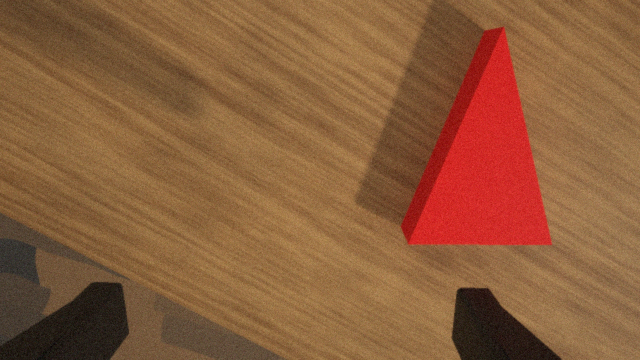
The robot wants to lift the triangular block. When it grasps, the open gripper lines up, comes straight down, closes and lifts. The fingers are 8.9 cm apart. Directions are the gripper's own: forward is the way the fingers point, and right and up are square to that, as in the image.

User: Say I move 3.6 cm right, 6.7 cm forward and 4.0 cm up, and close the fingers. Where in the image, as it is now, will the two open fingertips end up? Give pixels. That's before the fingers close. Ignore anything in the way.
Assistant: (281, 128) and (504, 130)

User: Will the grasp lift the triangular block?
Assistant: No

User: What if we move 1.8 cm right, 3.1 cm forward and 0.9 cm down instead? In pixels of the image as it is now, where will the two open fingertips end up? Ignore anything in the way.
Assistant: (221, 282) and (476, 286)

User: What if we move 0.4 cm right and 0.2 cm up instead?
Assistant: (139, 303) and (468, 308)
